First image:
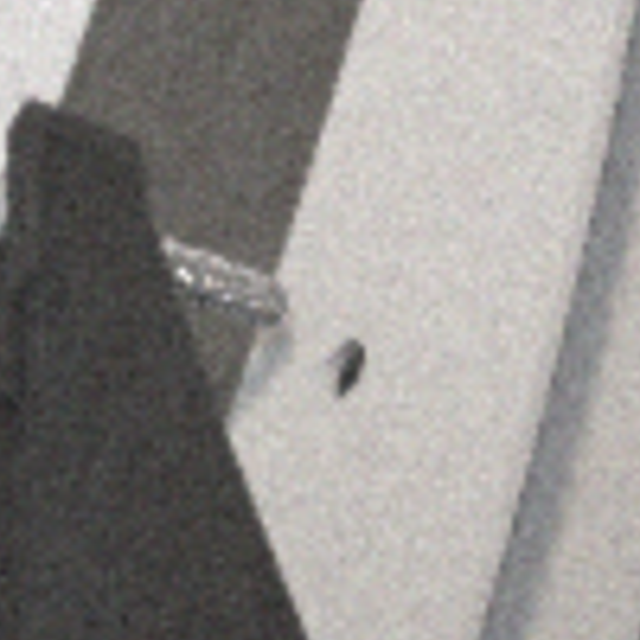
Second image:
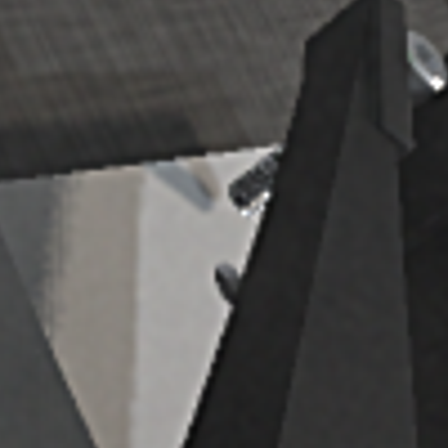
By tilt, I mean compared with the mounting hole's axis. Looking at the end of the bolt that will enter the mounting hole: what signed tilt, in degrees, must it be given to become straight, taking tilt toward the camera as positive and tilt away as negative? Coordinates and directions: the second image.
5°
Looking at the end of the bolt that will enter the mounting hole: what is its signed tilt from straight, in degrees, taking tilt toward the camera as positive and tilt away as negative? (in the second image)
-5°
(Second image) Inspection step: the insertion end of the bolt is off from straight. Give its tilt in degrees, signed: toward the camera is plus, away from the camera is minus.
-5°
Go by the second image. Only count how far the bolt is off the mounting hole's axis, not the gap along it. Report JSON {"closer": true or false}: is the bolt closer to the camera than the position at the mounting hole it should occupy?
{"closer": false}
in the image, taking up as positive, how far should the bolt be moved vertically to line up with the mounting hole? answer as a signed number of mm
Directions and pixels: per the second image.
-10.0 mm
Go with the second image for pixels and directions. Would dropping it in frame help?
Yes
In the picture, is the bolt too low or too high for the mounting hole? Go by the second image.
It's too high in the picture.
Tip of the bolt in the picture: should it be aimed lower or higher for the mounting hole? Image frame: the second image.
higher
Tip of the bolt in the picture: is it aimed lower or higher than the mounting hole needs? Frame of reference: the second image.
lower
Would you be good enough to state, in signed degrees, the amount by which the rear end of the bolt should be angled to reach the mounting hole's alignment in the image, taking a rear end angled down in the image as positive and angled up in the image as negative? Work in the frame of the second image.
+8°
